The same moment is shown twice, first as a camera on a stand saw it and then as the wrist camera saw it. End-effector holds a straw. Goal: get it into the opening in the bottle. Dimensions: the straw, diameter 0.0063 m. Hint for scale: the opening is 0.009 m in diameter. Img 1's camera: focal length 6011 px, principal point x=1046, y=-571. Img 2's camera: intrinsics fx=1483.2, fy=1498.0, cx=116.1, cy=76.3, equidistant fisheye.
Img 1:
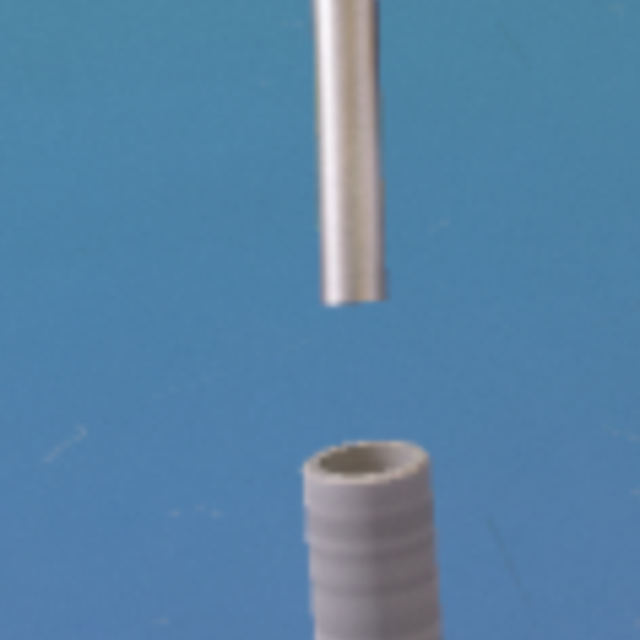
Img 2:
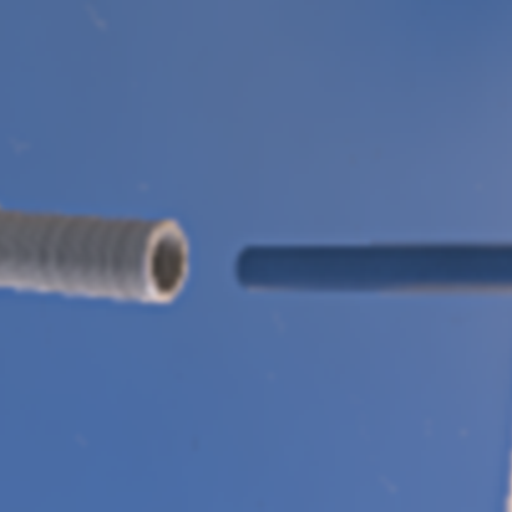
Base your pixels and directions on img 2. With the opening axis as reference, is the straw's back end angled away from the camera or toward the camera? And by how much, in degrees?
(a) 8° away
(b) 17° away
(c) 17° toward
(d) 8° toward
c

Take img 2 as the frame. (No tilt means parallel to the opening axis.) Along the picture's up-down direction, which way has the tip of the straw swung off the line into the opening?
Downward

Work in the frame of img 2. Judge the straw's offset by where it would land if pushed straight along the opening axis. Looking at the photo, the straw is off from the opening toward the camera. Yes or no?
Yes

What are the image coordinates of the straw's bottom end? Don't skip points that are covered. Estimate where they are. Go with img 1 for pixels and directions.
x=354, y=302

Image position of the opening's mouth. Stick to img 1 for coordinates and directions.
x=365, y=459

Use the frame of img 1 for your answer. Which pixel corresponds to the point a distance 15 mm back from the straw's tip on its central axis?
x=349, y=143

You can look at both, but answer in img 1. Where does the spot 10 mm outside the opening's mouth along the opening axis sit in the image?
x=358, y=358

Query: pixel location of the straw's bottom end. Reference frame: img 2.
x=251, y=268

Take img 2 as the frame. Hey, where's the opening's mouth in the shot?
x=168, y=261

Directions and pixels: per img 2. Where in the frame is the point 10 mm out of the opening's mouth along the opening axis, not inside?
x=228, y=266

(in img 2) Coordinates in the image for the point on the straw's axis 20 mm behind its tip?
x=359, y=268

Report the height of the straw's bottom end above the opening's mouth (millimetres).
14.8

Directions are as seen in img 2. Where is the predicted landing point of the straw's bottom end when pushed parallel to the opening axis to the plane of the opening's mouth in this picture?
x=160, y=261

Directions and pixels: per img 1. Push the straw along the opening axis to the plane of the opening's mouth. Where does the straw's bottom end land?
x=365, y=452
